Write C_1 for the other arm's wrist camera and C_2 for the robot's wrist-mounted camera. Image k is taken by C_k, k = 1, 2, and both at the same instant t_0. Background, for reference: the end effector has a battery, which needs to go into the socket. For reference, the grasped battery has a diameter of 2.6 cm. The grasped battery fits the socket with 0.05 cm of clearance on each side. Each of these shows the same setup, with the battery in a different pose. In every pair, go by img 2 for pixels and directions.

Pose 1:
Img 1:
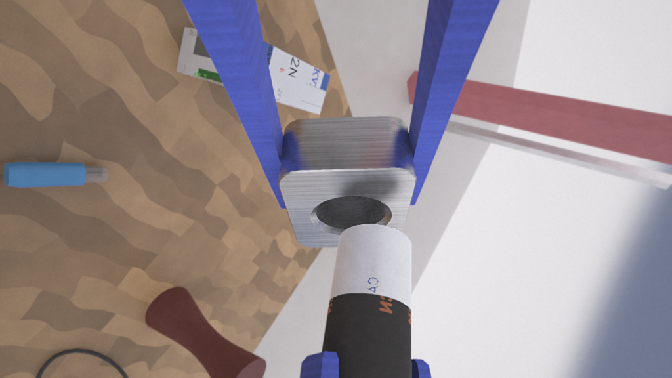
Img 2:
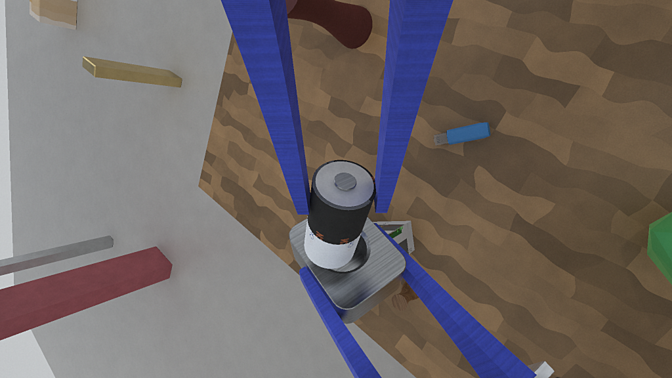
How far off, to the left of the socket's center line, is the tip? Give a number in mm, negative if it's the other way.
7

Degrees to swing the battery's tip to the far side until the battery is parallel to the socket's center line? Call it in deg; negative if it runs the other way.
0
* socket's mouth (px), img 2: (342, 247)
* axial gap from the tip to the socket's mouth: 11 mm

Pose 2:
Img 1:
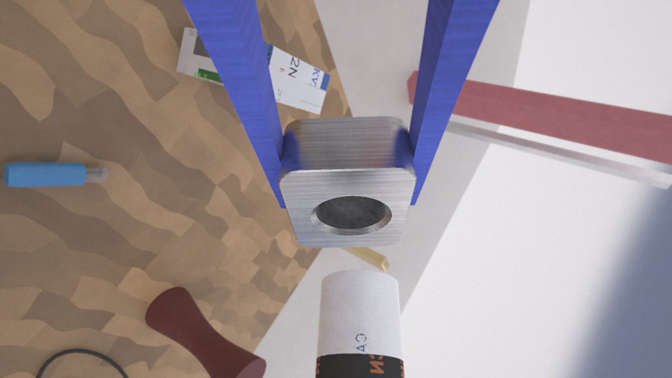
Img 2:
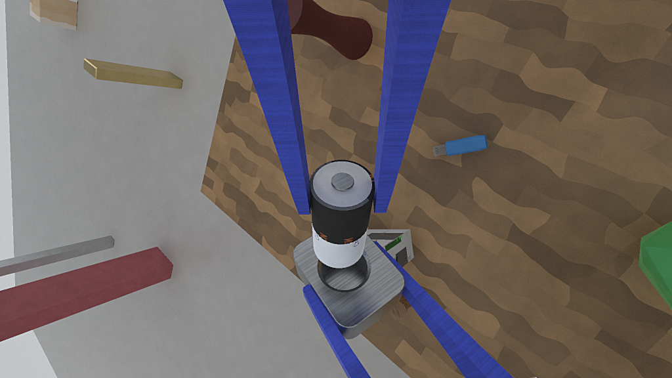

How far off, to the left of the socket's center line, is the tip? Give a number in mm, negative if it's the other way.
3

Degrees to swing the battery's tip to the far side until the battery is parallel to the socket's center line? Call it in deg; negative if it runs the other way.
0
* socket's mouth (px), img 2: (344, 265)
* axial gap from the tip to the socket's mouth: 25 mm

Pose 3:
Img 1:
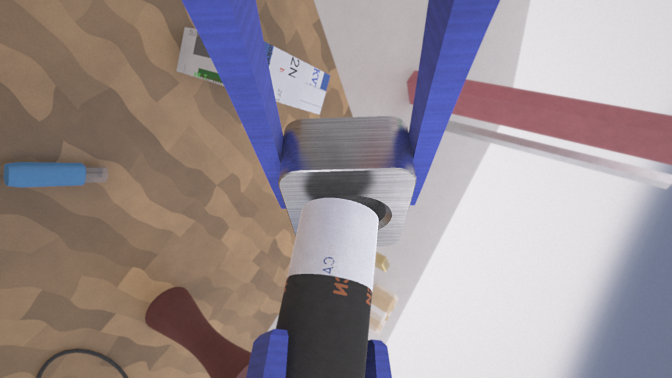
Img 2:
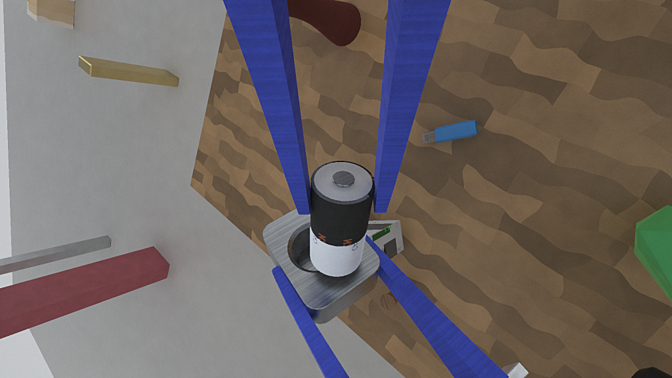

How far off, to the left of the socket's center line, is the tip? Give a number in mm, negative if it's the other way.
-10

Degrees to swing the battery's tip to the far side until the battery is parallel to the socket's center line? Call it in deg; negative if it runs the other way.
7
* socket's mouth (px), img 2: (316, 245)
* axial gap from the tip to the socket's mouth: 6 mm

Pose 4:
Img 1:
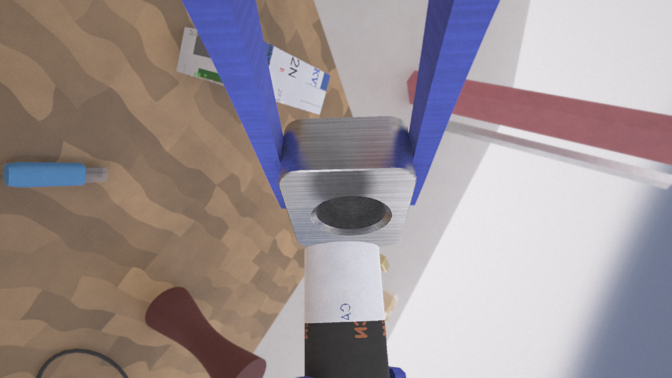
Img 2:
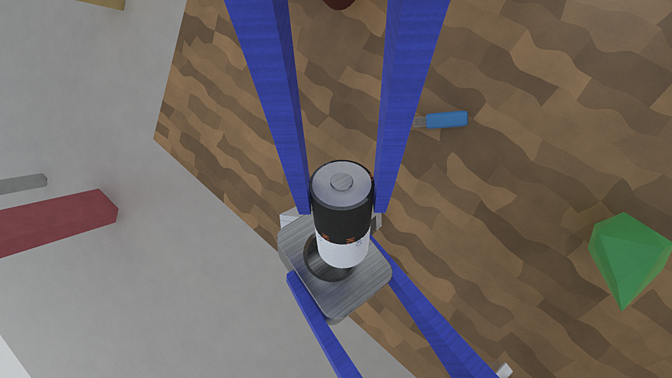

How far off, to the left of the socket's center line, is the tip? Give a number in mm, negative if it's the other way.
-4

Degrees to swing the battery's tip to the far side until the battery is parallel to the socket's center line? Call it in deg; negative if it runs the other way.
6
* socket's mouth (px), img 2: (331, 253)
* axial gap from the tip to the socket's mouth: 14 mm

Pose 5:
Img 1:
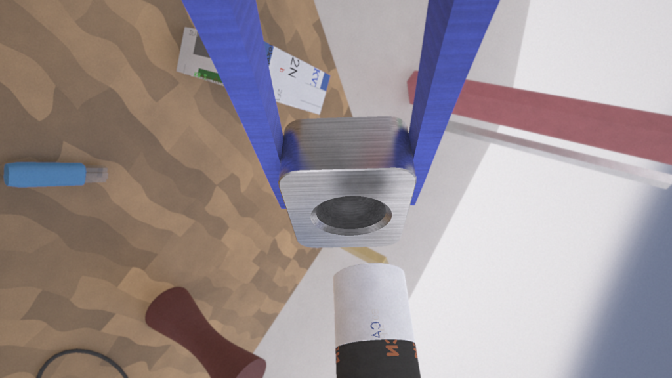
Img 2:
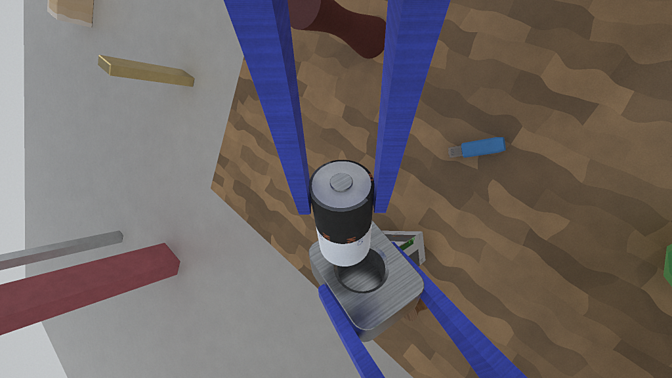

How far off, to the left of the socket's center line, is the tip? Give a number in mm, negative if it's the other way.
9

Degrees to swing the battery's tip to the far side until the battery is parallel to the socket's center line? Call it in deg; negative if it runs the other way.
-2
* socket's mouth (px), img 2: (361, 266)
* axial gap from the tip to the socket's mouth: 20 mm

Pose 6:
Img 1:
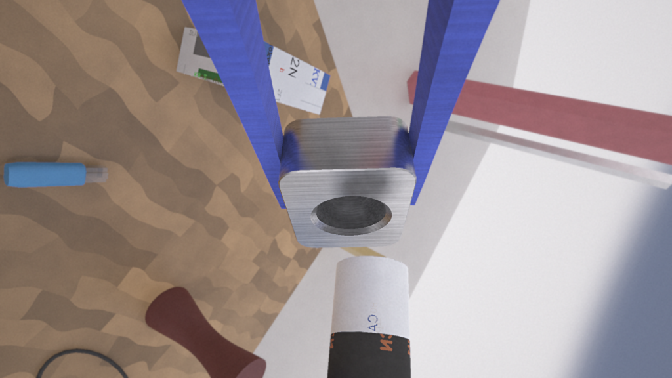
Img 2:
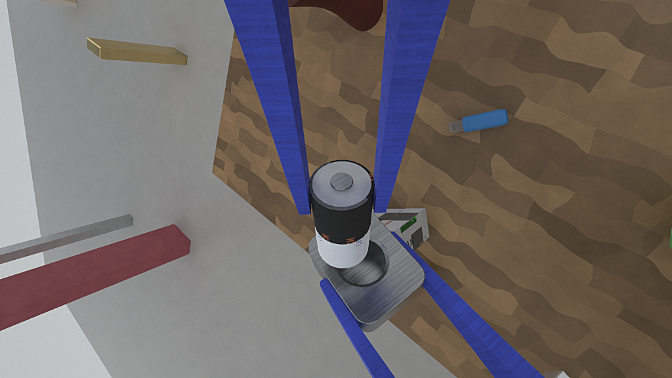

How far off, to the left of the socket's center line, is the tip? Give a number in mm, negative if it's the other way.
9

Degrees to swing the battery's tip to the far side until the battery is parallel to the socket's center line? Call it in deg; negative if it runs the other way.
5
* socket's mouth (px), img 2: (361, 259)
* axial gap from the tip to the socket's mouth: 17 mm
